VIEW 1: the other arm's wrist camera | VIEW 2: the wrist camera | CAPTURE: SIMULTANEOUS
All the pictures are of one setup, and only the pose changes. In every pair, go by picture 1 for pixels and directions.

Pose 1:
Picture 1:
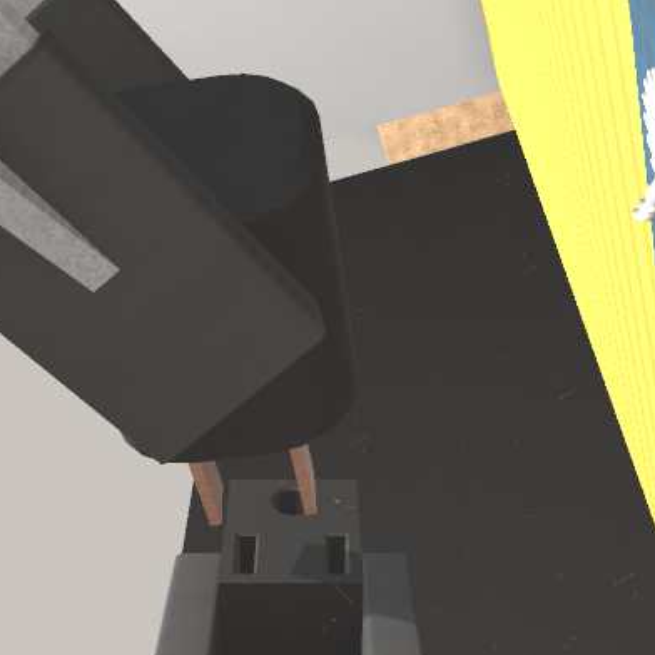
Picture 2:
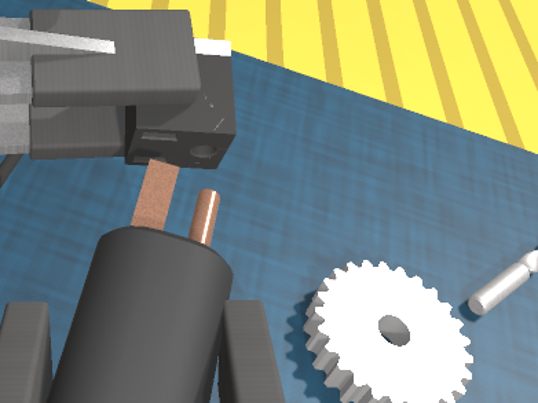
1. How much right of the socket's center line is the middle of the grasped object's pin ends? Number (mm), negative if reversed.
-4

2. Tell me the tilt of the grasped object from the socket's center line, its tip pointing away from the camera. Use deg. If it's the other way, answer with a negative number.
15

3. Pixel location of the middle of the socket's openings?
(292, 527)

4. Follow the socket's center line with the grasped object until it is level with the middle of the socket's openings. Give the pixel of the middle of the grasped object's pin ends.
(264, 527)

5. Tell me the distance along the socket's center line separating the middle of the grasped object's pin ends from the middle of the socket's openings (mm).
10 mm

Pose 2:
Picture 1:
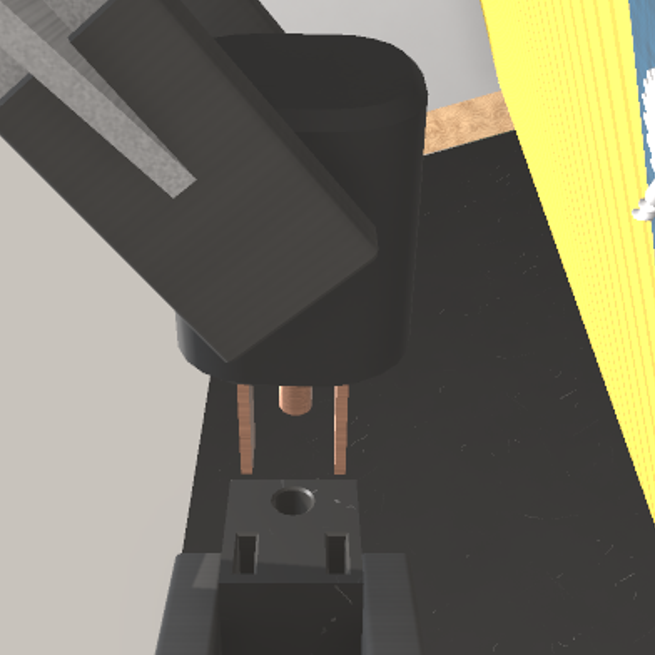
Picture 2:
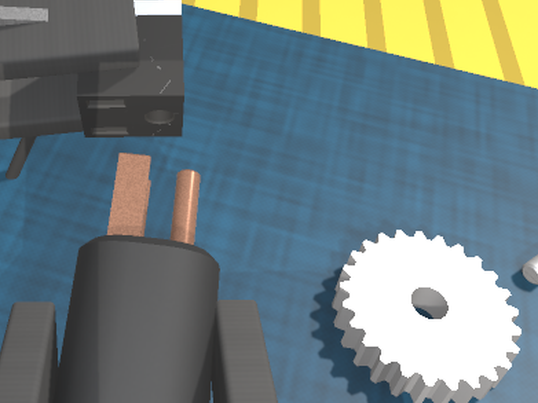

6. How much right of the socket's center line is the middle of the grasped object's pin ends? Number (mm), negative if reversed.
0

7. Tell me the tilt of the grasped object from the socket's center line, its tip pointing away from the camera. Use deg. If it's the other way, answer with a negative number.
7

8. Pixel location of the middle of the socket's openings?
(292, 527)

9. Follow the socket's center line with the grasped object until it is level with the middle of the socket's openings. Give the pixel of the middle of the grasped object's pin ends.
(295, 500)

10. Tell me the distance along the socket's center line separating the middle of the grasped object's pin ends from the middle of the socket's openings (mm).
12 mm

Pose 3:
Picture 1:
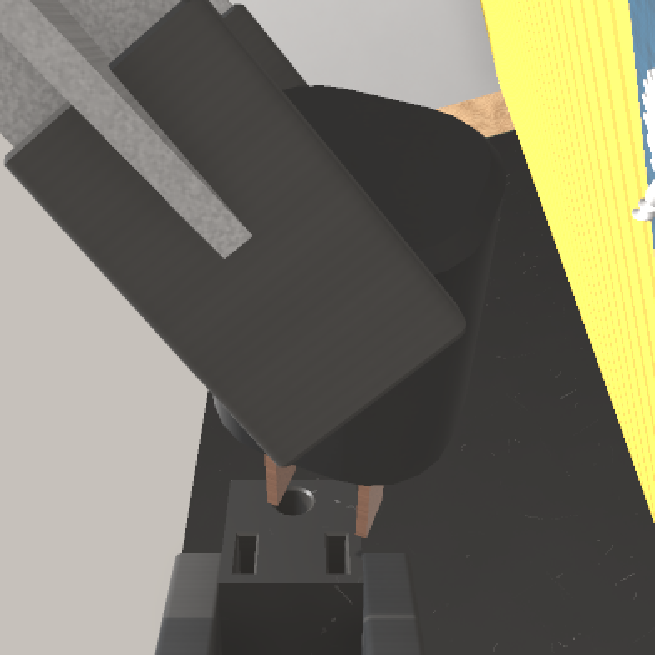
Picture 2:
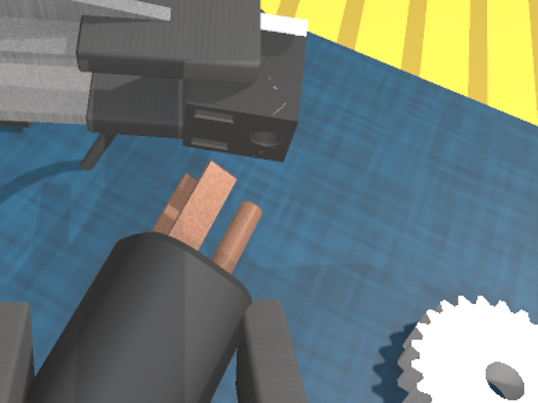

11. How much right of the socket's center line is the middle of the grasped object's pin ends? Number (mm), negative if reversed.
7

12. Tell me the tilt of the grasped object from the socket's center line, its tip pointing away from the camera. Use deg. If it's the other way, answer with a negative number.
19

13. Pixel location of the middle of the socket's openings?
(292, 527)

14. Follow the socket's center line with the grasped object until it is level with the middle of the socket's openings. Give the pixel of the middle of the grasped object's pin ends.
(337, 525)

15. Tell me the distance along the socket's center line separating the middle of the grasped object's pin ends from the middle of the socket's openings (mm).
9 mm

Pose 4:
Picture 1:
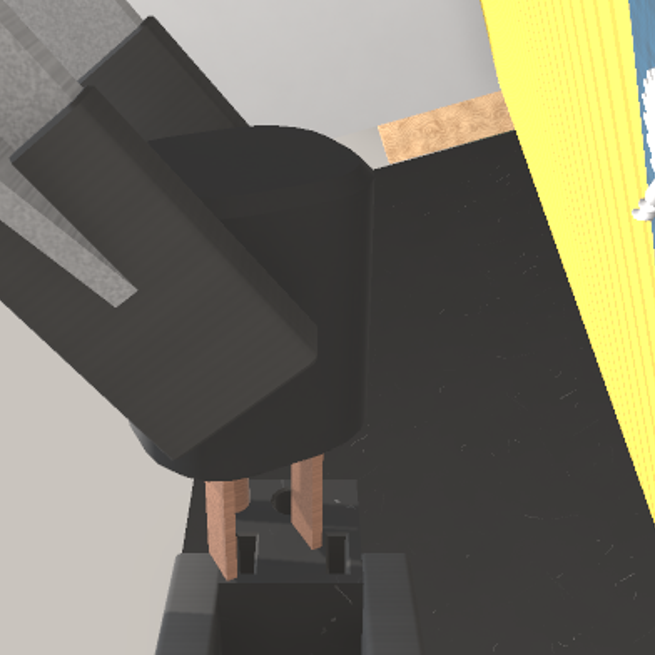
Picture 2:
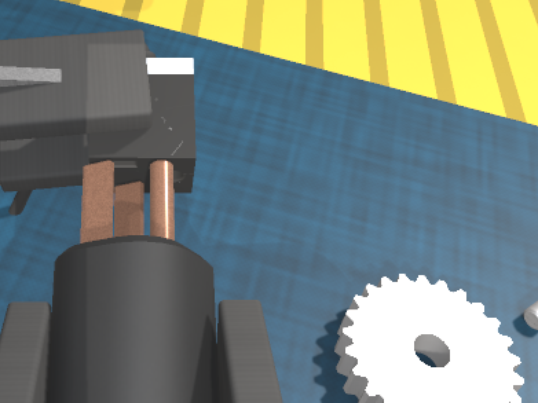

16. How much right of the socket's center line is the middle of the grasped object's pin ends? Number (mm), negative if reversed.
-6

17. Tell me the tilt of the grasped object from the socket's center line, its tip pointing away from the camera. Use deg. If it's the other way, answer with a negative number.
-1

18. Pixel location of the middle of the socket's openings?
(292, 527)

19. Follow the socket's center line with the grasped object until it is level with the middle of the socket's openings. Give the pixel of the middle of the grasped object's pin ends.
(250, 533)

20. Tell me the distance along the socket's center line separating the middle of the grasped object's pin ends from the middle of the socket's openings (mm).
1 mm

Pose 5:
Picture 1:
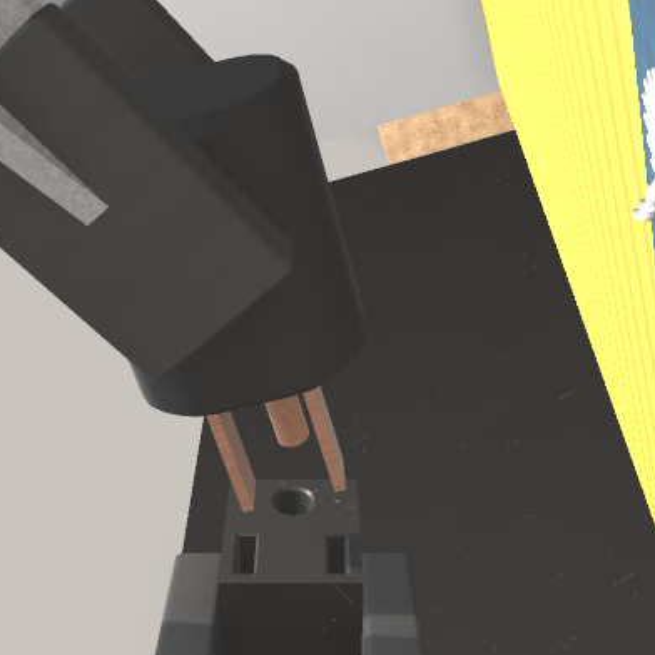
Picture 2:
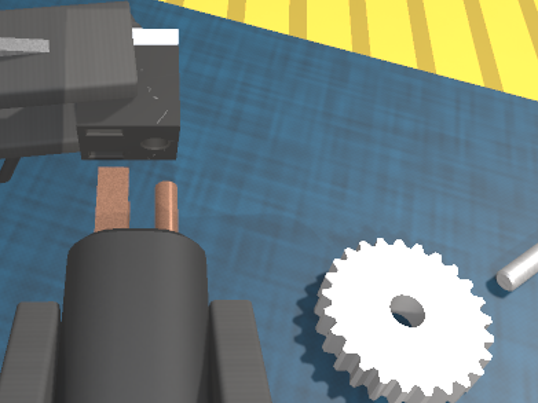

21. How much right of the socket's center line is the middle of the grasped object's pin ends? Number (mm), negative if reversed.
0

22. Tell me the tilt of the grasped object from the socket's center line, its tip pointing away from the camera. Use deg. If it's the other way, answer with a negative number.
1

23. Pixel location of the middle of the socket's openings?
(292, 527)

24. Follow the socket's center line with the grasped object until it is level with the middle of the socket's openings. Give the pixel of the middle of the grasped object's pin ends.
(295, 516)

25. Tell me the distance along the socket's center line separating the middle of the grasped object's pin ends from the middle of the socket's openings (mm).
9 mm
